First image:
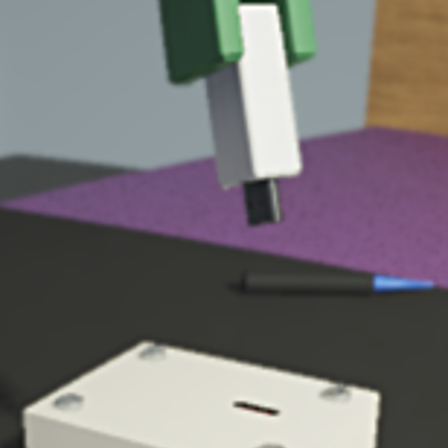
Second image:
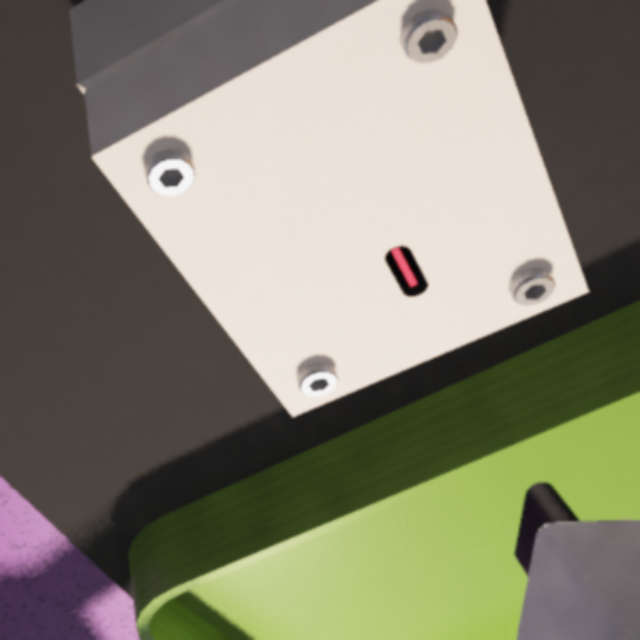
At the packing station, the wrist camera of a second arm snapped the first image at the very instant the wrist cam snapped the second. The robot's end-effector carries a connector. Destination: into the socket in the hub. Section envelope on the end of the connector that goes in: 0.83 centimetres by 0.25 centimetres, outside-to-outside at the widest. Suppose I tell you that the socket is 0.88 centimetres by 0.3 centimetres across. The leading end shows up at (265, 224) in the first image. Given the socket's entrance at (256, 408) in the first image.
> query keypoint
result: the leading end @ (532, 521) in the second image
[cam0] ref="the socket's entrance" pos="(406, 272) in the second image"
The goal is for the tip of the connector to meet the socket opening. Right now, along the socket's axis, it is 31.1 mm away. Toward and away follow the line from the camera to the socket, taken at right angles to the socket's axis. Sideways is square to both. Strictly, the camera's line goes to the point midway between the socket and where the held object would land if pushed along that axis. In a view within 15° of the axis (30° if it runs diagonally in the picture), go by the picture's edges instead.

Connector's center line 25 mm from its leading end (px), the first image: (243, 68)
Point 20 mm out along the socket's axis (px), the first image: (261, 293)
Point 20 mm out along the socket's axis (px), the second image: (478, 416)
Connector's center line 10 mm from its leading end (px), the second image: (597, 611)
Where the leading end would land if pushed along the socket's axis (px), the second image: (408, 270)
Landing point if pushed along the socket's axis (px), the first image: (256, 408)
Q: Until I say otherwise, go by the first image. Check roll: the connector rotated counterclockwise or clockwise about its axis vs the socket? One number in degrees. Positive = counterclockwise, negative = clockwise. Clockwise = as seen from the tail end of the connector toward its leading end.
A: -31
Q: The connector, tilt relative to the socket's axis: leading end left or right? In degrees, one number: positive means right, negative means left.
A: +12
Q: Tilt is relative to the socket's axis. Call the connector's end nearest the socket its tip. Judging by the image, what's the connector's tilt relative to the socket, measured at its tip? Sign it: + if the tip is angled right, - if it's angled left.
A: 12°
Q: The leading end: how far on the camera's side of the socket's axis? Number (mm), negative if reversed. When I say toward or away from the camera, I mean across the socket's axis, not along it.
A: 0
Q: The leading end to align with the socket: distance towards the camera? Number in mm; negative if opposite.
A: 0
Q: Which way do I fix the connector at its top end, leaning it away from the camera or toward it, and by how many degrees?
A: Toward the camera, 14°
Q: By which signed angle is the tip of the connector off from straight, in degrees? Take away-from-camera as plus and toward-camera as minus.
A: -14°
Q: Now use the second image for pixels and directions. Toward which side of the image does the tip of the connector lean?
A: Left
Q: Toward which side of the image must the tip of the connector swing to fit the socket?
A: Right
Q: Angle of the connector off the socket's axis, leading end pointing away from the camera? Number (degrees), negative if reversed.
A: +17
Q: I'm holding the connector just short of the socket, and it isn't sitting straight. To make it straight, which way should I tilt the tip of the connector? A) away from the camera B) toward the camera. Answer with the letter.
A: B
